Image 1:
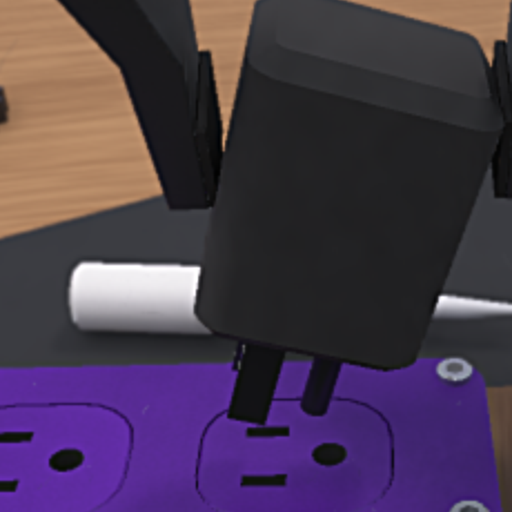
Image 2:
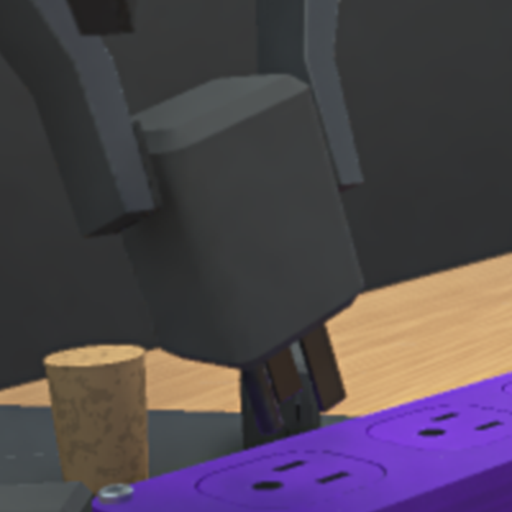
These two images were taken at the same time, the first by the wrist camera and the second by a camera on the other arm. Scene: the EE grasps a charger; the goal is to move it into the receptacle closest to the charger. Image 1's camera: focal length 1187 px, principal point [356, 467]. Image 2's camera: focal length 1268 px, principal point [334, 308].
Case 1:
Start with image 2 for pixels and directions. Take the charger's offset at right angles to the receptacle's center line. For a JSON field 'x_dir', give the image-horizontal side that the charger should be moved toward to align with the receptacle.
left

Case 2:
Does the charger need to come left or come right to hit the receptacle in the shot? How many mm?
Left, 1.2 mm

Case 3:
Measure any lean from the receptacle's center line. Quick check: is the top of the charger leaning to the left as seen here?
Yes.

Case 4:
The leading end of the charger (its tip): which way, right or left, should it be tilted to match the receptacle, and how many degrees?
Left, 12°

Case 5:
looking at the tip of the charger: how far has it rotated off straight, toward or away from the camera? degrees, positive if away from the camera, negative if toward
+11°

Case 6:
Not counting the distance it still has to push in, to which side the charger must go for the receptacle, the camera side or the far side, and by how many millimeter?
To the camera side, 1.7 mm.
